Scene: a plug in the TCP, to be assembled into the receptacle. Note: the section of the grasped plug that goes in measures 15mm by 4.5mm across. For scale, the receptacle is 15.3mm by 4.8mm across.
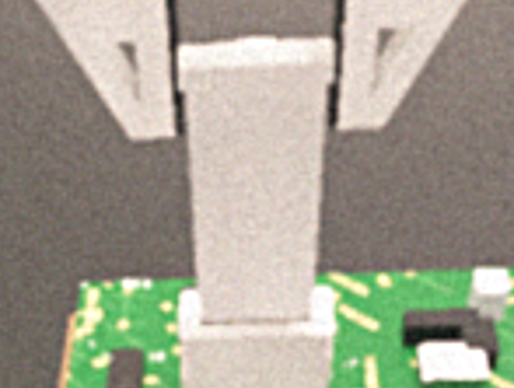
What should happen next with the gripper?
It's lined up and straight, so guide it straight in.

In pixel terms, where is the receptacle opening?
(255, 312)

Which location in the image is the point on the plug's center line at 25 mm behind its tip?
(255, 102)

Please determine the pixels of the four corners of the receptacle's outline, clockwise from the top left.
(200, 303), (311, 299), (313, 321), (199, 325)

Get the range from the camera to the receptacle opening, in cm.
13.6 cm

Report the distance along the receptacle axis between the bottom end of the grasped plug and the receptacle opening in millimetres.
0.2 mm

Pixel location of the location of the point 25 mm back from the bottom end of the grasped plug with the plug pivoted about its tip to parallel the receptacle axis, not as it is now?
(255, 102)

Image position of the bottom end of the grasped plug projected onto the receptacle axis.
(255, 311)

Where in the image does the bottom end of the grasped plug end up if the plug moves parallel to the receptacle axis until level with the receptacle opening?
(255, 312)
